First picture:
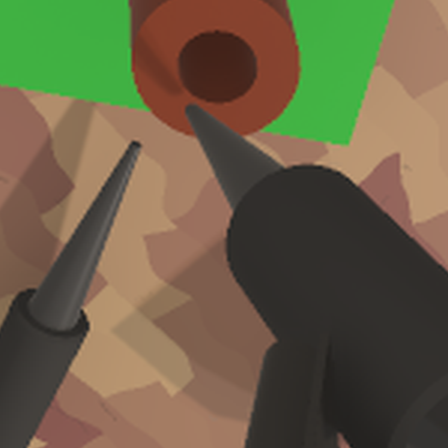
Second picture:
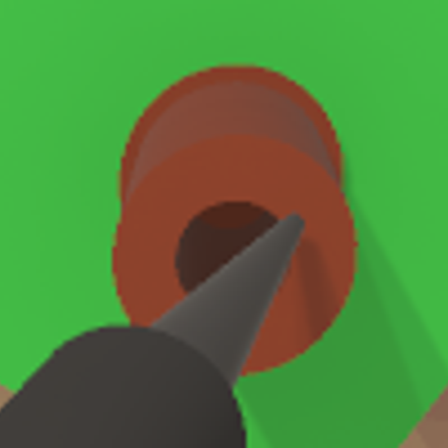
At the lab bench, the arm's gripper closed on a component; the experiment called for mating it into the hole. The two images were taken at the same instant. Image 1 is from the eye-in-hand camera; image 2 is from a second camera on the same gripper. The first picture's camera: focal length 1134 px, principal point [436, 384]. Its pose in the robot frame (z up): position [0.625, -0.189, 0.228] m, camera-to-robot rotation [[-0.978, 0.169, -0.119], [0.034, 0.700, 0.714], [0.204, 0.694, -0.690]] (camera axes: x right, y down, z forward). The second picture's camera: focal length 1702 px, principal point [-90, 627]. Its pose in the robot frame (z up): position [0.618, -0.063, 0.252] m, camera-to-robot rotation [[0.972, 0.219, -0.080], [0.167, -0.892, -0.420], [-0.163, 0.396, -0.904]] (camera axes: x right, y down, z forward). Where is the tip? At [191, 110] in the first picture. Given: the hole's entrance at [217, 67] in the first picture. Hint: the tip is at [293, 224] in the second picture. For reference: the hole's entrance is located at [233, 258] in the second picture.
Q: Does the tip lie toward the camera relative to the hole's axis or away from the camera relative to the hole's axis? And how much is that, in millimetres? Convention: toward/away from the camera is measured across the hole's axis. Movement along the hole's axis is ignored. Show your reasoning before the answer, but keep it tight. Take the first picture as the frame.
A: Tip at [191, 110], hole at [217, 67]
Gap along the axis ≈ 2.5 mm
Pushed straight in, it lands at [191, 102]
Its miss has a component of 32.2 px away from the camera
Scale that way ≈ 5.78 px/mm
Offset = 32.2 / 5.78 = 5.6 mm
=> away, 5.6 mm
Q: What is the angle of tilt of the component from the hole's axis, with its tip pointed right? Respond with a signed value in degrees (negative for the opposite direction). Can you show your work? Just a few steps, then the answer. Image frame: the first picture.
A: Tip at [191, 110]
50 mm back along its center line: [294, 231]
If it were straight, that would be at [213, 320]
The difference has a component of 89.9 px right
At about 8.11 px/mm, that's 89.9 / 8.11 = 11.1 mm
Its rear end leans asin(11.1 / 50) = 13° that way, so its tip points left
=> -13
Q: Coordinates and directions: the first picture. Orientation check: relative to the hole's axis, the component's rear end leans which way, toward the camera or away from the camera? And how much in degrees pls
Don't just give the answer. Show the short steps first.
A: Tip at [191, 110]
50 mm back along its center line: [294, 231]
If it were straight, that would be at [213, 320]
The difference has a component of 68.2 px toward the camera
At about 6.3 px/mm, that's 68.2 / 6.3 = 10.8 mm
Its rear end leans asin(10.8 / 50) = 12° that way, so its tip points away from the camera
=> toward, 12 deg
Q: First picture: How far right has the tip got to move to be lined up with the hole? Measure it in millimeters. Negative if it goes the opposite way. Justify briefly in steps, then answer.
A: Tip at [191, 110], hole at [217, 67]
Gap along the axis ≈ 2.5 mm
Pushed straight in, it lands at [191, 102]
Its miss has a component of 30.6 px left
Scale that way ≈ 6.47 px/mm
Offset = 30.6 / 6.47 = 4.7 mm
=> 4.7
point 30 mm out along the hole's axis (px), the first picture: [233, 178]
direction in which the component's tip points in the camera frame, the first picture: [-0.42, -0.48, 0.77]
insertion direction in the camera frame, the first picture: [-0.20, -0.69, 0.69]
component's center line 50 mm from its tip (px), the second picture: [143, 420]
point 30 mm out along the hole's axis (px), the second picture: [235, 324]
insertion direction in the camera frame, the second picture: [0.16, -0.40, 0.90]
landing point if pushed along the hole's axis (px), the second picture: [292, 220]
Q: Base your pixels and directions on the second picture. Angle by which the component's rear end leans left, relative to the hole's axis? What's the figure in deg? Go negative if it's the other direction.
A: 15
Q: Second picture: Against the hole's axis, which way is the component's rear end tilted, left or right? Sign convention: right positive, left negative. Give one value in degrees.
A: -15
